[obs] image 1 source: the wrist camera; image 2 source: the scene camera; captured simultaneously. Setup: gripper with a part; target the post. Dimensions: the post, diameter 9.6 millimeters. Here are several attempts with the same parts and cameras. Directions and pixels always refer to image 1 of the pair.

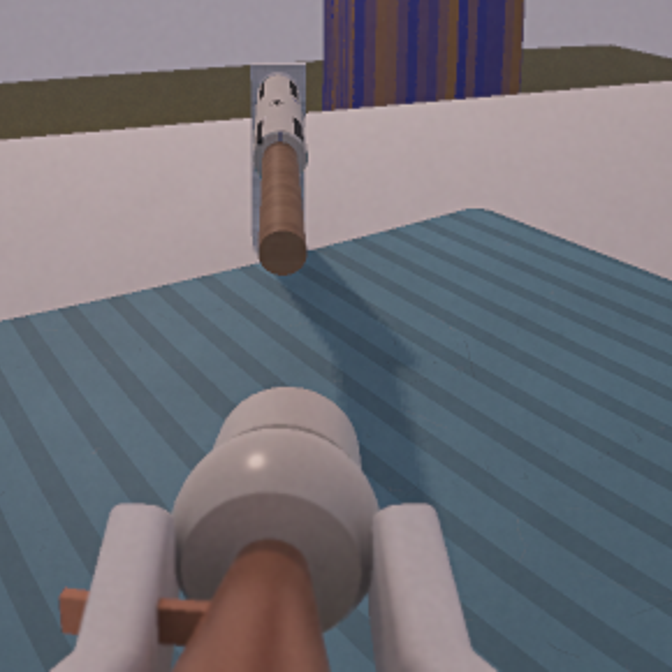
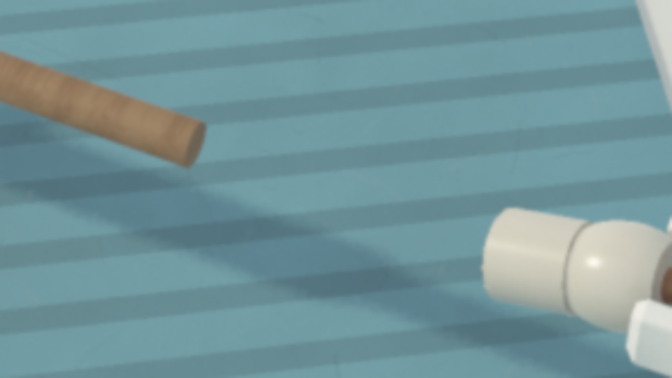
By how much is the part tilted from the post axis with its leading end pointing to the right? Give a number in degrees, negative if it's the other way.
3
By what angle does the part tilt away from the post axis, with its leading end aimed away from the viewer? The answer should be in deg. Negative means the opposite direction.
18
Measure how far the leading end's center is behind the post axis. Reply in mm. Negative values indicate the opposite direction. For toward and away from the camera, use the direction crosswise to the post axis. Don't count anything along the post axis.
0.2

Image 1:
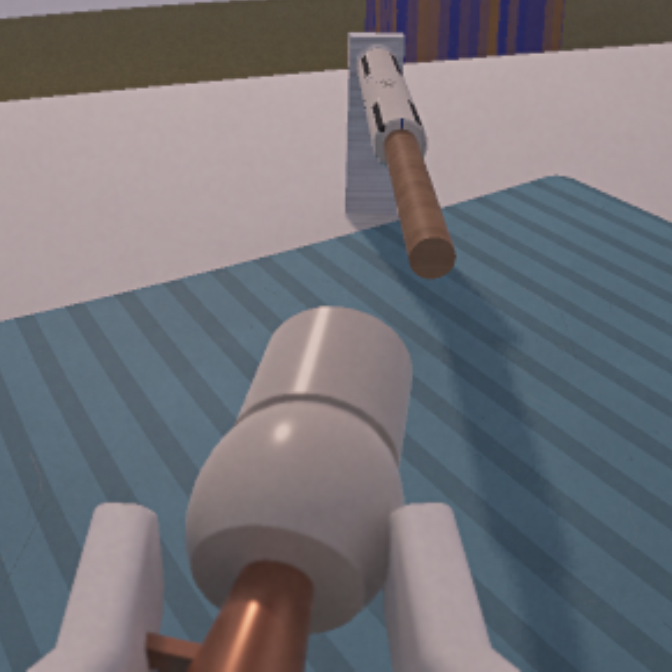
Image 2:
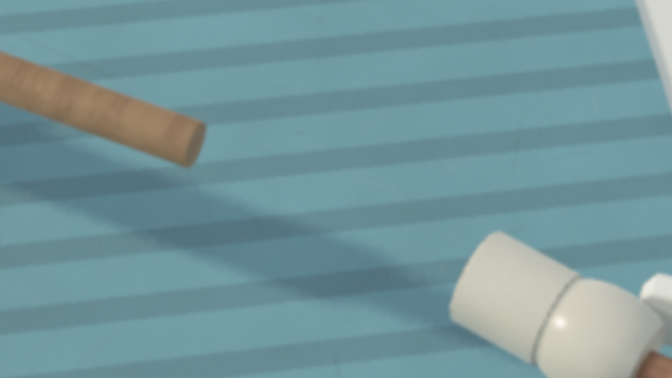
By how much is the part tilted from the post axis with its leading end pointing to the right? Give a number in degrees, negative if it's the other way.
10
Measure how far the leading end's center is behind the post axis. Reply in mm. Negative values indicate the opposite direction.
-24.1

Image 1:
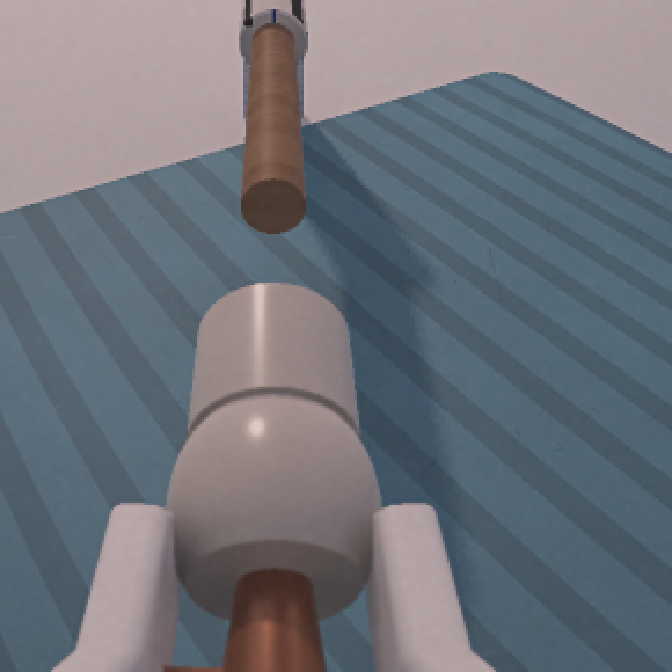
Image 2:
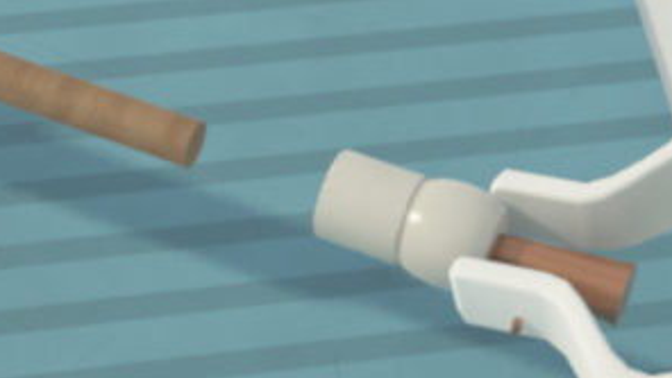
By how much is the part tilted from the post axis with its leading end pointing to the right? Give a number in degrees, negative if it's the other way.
0
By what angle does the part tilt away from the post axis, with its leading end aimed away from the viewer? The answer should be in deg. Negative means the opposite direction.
0
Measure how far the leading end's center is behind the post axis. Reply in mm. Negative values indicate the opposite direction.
0.0

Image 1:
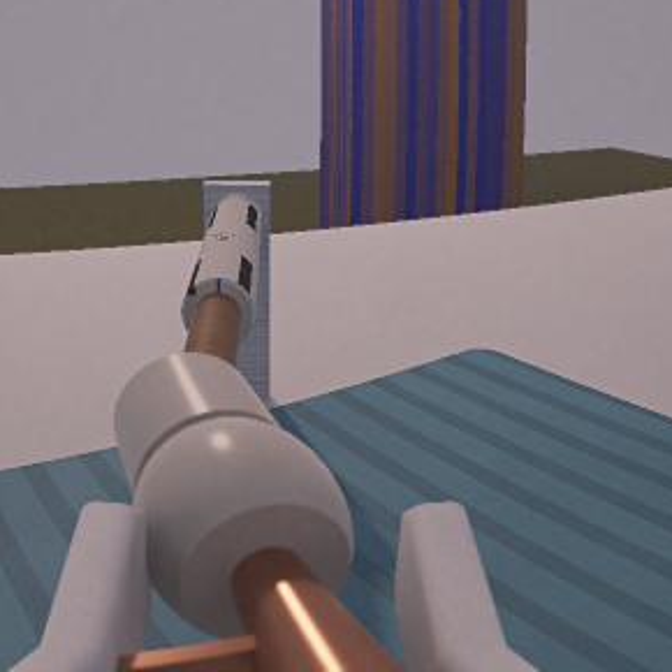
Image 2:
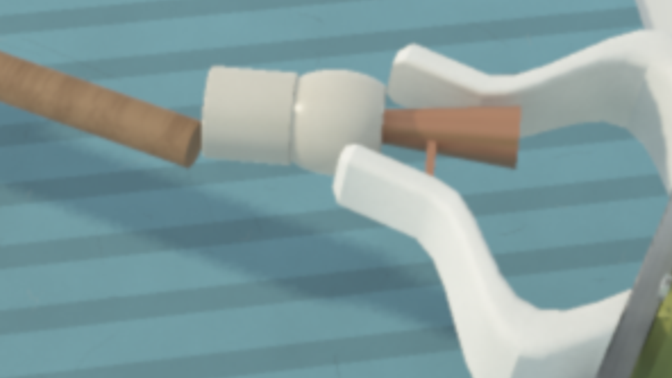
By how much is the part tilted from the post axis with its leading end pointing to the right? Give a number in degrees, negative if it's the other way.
-17
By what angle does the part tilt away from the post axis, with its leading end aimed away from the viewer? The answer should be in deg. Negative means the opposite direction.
4
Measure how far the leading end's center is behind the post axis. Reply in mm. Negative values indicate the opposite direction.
-10.5

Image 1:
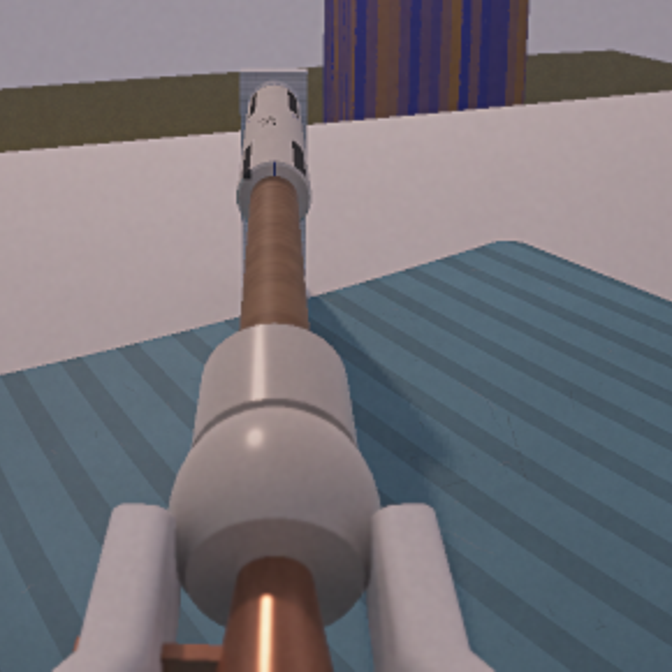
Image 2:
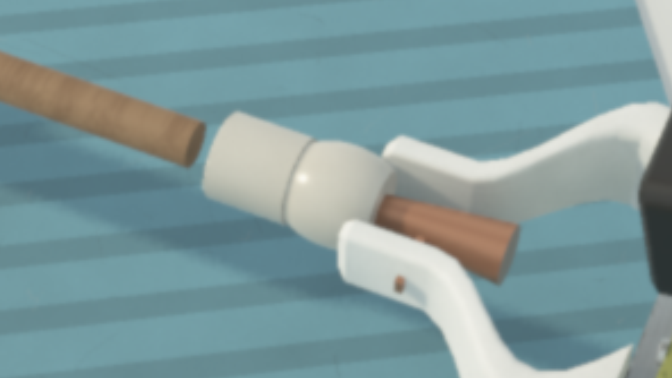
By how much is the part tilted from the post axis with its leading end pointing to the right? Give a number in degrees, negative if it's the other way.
0
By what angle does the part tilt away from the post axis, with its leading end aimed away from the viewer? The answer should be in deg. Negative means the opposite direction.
0
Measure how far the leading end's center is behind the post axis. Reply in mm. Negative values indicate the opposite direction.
0.0

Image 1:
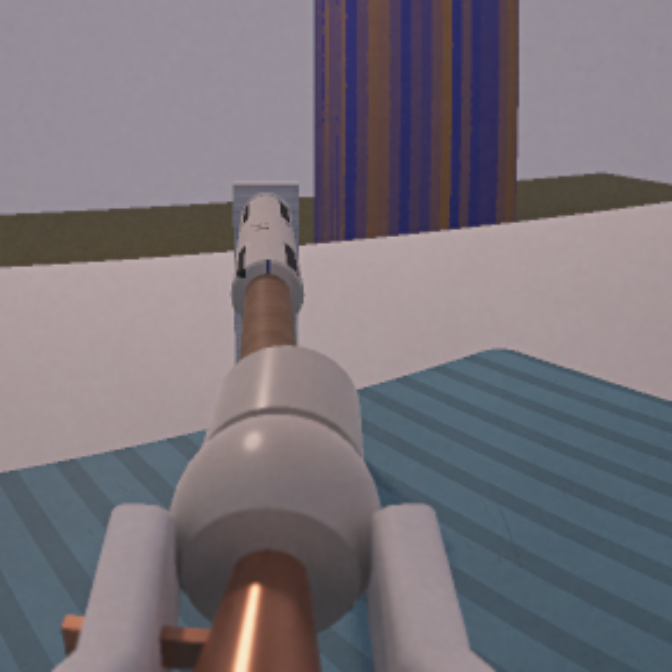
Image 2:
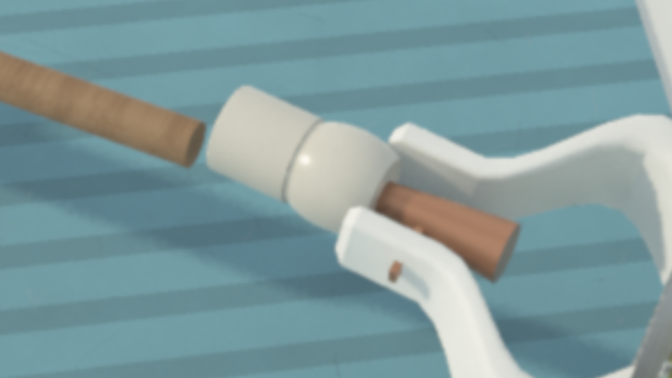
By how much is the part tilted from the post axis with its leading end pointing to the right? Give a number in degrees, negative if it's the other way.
4
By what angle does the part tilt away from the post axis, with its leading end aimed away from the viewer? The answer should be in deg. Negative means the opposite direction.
-3
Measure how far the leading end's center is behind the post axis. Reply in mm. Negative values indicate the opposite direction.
-6.1
